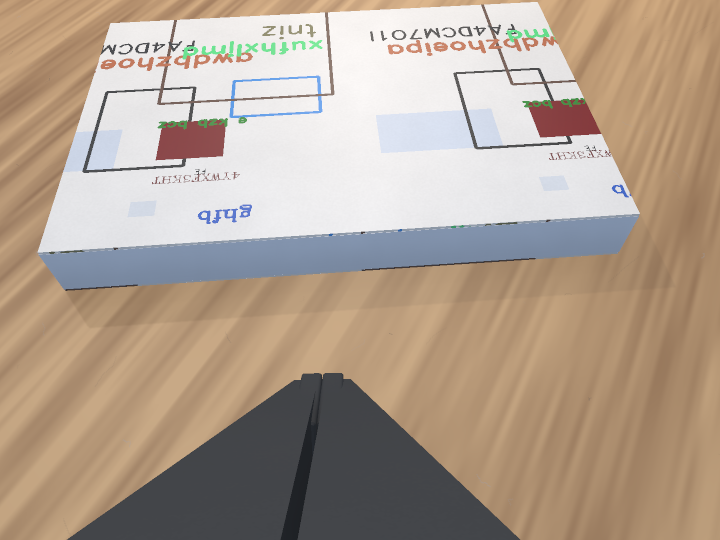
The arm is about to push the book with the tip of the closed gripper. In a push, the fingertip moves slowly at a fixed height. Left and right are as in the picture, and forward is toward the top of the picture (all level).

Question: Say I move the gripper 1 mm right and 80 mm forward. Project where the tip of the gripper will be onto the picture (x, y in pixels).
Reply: [336, 181]

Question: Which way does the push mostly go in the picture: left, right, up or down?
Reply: up

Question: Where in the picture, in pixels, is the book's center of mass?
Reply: [335, 125]

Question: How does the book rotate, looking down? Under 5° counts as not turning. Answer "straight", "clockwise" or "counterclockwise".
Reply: straight

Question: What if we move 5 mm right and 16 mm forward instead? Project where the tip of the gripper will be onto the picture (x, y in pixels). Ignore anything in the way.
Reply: [341, 343]

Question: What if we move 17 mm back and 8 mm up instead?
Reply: [318, 450]
